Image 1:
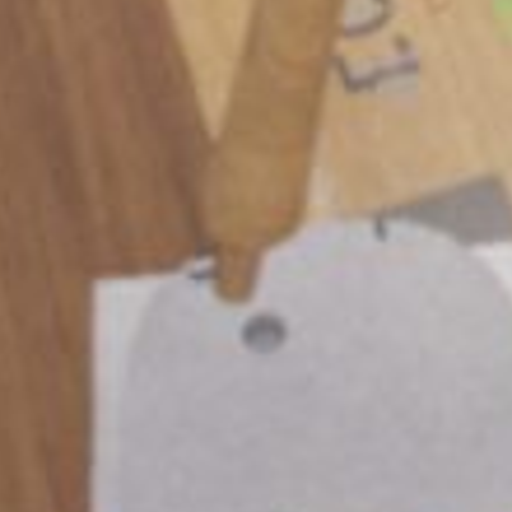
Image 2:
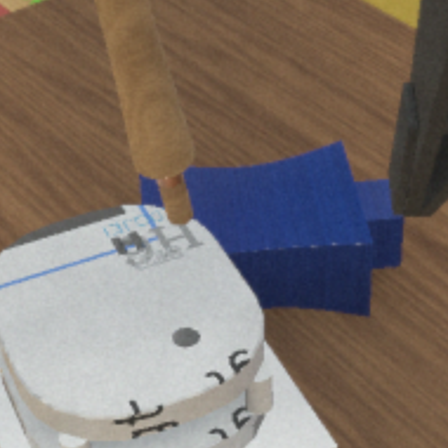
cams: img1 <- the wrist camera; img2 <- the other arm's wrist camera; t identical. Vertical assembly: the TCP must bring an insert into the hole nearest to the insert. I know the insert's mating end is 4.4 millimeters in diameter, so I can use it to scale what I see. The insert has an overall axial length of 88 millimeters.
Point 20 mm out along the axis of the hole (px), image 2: (178, 249)
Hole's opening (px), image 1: (264, 333)

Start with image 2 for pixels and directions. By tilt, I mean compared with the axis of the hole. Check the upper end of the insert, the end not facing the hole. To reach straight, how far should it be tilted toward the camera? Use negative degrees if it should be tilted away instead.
-8°

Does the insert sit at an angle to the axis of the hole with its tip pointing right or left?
Right

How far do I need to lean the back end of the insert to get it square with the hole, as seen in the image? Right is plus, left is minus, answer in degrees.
7°
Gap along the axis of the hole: 22.4 mm

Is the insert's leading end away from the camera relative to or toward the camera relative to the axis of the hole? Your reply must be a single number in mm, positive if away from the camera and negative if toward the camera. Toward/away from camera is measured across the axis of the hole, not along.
5.8

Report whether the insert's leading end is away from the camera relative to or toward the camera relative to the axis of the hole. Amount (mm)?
5.8 mm away
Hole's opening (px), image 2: (186, 337)
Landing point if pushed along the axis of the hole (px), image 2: (188, 314)
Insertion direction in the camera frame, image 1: [-0.08, 0.63, 0.77]
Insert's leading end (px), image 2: (180, 216)
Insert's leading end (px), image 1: (233, 287)
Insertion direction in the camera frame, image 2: [0.05, 0.77, 0.63]
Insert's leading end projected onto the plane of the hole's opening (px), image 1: (242, 379)
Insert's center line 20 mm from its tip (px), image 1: (260, 169)
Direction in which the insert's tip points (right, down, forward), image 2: [0.16, 0.66, 0.74]

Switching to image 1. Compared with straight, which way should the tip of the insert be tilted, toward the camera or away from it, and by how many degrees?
Away from the camera, 5°

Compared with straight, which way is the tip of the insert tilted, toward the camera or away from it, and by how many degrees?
Toward the camera, 5°
